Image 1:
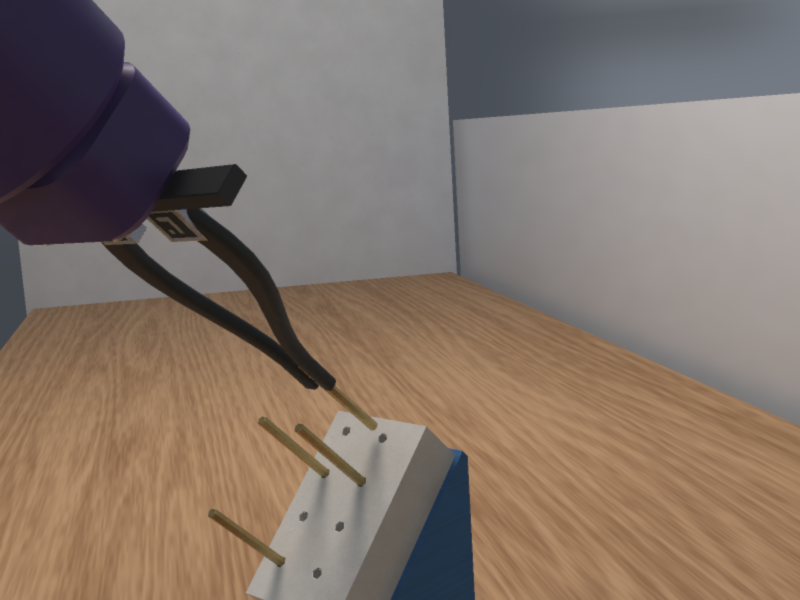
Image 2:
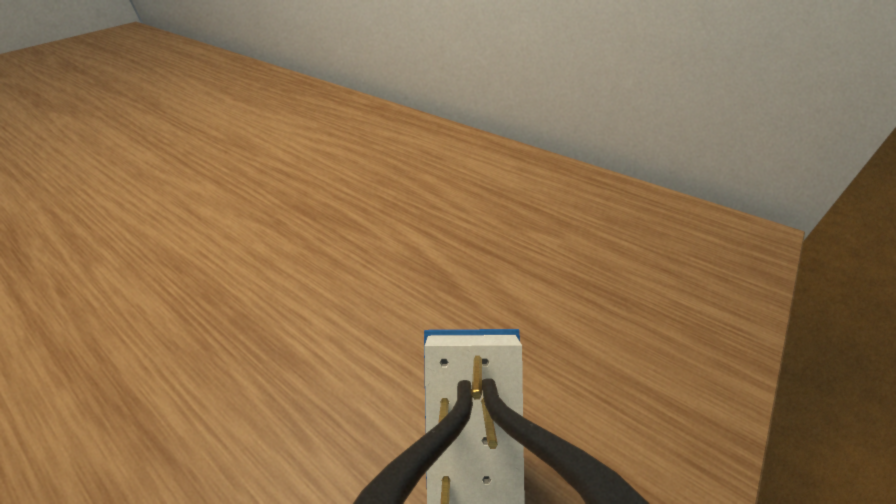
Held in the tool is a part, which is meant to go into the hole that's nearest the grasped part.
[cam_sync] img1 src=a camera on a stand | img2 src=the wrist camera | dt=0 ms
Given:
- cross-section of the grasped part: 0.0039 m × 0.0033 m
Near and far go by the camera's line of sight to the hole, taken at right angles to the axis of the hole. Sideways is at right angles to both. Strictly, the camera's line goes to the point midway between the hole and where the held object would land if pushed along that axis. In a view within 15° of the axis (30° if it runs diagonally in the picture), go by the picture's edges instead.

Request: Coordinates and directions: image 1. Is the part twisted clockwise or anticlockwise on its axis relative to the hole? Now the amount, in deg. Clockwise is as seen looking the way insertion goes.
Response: Hard to tell from this view: probably between 17 degrees clockwise and 12 degrees anticlockwise. I'd look again from closer, or from another side.
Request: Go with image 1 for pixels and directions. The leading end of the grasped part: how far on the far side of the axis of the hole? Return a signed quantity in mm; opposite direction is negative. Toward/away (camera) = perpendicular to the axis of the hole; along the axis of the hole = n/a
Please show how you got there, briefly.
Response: Image 1: tip at (374, 426), hole at (382, 438)
Image 2: tip at (477, 358), hole at (484, 362)
Let g be the gap along the axis, d the offset away from image 1's camera, and s the offset downward in image 1
s ≈ -1.1 mm
In image 1 it looks 5.3 mm out along the axis: 0.72 g + 0.7 d = 5.3
In image 2 it looks -2.4 mm out along the axis: 0.28 g - 0.55 d + 0.78 s = -2.4
Solving: g = 3.1 mm, d = 4.4 mm
Answer: 4.4
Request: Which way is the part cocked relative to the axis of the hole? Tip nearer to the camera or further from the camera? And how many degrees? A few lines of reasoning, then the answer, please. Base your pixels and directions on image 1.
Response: If it were straight, the part would be seen about 47° from end-on
It's seen about 49° from end-on
Its rear end leans 49 - 47 = 2° further from the camera, so its tip points nearer to the camera
Answer: nearer, 2 degrees
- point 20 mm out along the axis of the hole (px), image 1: (354, 412)
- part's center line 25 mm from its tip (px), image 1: (336, 393)
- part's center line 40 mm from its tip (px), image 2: (476, 389)
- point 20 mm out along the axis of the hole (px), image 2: (487, 376)
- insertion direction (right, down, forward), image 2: [0.03, 0.00, 1.00]
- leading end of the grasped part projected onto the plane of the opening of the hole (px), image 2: (477, 356)
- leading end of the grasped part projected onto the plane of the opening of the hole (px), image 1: (378, 430)
